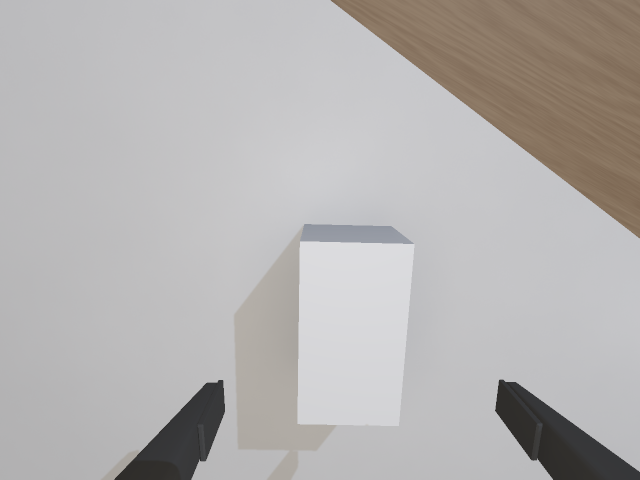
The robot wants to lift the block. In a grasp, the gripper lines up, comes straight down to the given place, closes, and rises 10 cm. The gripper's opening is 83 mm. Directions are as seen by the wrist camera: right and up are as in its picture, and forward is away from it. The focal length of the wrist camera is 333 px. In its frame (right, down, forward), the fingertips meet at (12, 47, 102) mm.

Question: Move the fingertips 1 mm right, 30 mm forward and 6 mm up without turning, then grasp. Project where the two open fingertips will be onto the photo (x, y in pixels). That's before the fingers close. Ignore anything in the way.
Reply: (249, 344) and (458, 344)

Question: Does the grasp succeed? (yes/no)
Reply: no
